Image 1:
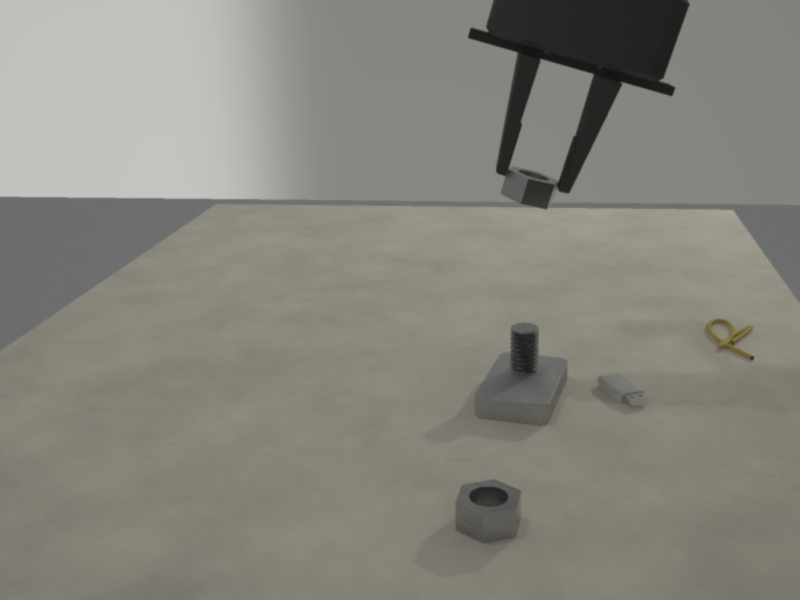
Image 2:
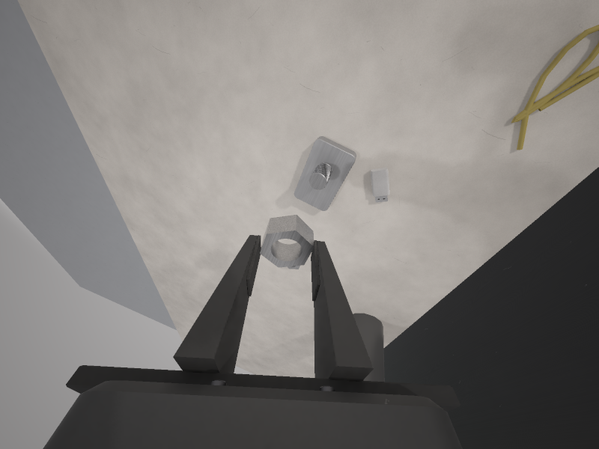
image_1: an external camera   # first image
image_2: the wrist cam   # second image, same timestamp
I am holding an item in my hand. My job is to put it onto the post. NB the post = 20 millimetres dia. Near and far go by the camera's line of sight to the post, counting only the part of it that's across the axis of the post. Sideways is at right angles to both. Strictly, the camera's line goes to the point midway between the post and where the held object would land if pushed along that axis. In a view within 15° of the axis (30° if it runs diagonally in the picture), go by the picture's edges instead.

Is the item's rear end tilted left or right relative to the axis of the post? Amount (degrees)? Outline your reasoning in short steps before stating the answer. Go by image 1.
Leading end at [526, 199]
10 mm back along its center line: [530, 185]
If it were straight, that would be at [526, 184]
The difference has a component of 4.4 px right
At about 1.55 px/mm, that's 4.4 / 1.55 = 2.8 mm
Its rear end leans asin(2.8 / 10) = 16° that way, so its leading end points left
Answer: Right, 16 deg
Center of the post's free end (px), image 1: [524, 327]
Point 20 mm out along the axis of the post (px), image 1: [525, 299]
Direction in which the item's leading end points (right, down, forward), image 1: [-0.26, 0.91, 0.31]
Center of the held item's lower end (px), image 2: [288, 233]
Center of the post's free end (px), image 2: [317, 181]
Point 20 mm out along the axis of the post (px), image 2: [312, 190]
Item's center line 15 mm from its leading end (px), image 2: [286, 248]
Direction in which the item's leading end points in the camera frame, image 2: [0.02, -0.61, 0.79]
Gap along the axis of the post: 89.4 mm
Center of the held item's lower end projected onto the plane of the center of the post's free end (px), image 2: [317, 182]
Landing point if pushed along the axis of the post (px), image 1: [524, 327]
